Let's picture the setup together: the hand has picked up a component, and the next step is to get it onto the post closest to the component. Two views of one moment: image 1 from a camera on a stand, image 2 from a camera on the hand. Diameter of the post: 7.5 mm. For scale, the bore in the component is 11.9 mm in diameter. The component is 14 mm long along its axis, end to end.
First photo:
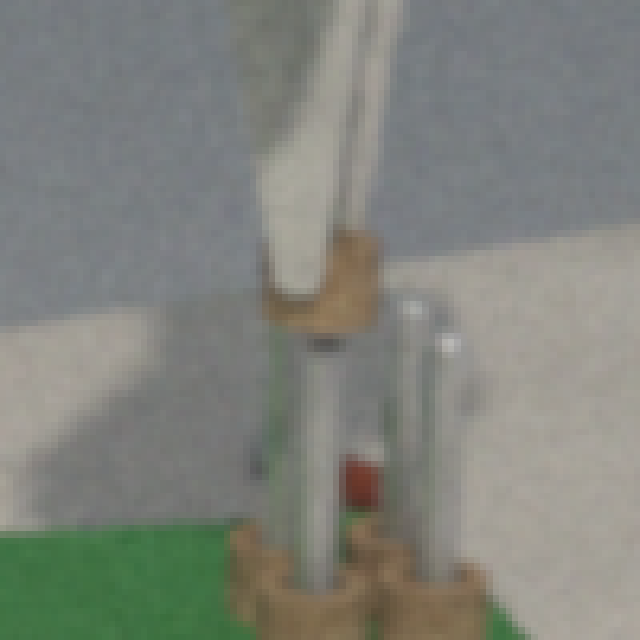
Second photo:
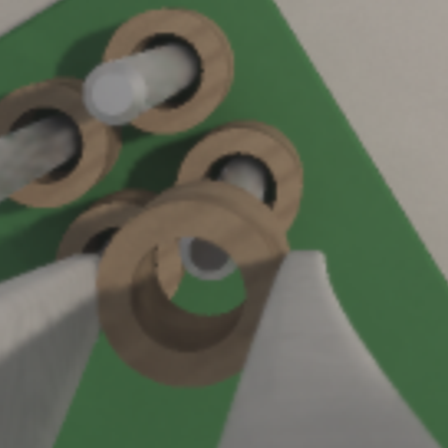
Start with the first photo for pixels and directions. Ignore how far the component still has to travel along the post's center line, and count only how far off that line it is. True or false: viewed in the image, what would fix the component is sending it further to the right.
True
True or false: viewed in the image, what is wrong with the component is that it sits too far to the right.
False
